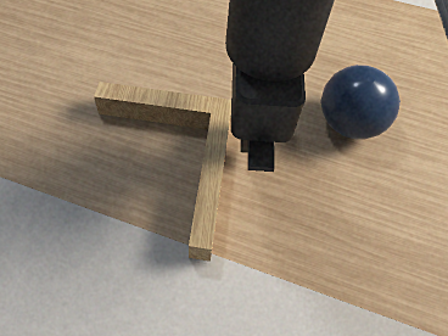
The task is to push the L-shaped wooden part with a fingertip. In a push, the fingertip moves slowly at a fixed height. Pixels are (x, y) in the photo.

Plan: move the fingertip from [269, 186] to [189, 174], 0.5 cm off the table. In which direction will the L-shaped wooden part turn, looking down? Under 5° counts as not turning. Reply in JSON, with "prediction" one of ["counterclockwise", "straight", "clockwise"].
{"prediction": "clockwise"}

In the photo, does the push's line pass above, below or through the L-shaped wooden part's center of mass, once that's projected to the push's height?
Below it

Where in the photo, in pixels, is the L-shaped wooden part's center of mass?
[185, 142]
